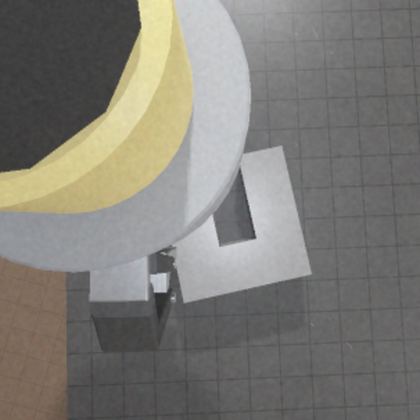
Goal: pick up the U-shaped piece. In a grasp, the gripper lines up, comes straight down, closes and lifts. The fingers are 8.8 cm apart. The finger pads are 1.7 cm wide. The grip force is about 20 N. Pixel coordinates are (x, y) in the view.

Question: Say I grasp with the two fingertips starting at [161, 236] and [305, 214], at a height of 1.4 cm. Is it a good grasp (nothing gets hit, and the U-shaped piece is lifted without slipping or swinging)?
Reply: Yes
